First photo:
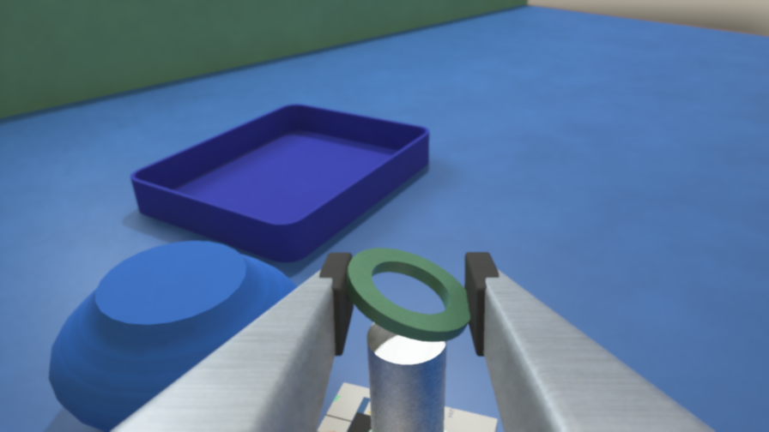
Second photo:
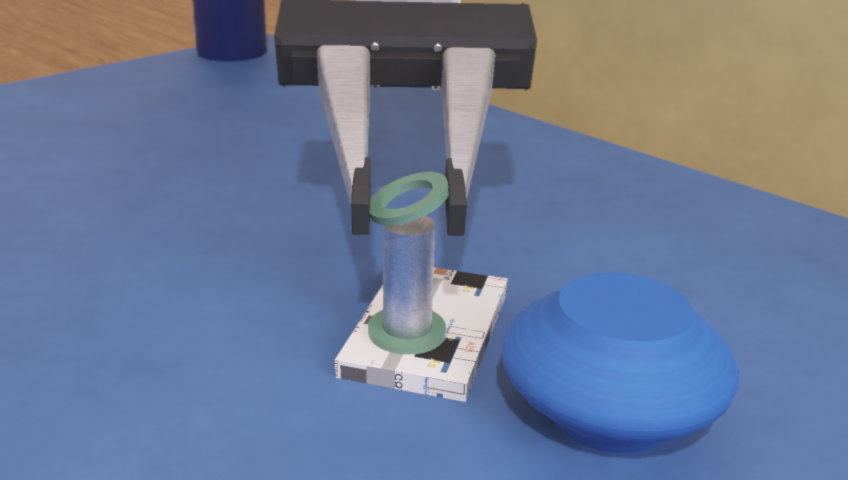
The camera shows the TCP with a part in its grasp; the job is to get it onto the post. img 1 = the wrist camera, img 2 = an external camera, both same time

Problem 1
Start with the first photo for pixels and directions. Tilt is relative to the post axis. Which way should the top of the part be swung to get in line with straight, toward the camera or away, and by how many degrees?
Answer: Toward the camera, 2.0°
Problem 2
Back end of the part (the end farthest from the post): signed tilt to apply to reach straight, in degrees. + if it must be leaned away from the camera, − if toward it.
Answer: -2.0°
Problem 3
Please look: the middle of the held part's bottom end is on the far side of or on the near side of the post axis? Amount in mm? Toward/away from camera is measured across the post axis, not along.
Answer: Far side, 2.7 mm
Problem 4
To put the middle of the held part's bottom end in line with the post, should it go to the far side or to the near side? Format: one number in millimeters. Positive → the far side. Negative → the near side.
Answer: -2.7
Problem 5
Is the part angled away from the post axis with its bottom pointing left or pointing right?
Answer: Left
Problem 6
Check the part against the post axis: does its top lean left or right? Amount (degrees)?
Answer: Right, 20.7°
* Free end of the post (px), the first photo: (406, 335)
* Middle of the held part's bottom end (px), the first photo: (406, 297)
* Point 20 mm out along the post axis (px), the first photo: (406, 281)
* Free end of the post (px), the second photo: (409, 223)
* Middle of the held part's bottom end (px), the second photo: (410, 202)
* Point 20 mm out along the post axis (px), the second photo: (410, 184)
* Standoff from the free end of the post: 12.3 mm
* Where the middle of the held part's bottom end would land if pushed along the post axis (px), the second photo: (409, 226)
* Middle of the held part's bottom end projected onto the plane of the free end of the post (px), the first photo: (406, 330)
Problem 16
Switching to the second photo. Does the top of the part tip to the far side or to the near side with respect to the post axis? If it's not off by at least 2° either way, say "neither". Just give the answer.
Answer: Near side
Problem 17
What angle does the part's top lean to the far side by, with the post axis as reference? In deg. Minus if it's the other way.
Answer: -2.8
